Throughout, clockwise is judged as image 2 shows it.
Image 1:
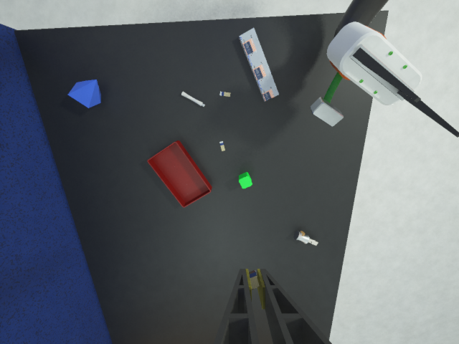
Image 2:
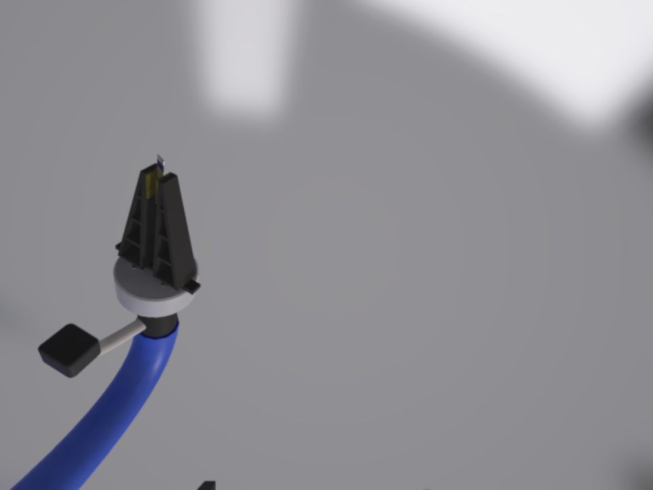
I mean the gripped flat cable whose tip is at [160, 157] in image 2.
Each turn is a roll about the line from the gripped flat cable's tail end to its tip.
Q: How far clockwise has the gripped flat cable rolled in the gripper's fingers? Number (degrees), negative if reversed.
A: 21.4

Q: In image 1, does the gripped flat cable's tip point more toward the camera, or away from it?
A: away

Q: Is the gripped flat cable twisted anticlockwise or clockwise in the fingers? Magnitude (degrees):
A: 21.4 degrees clockwise
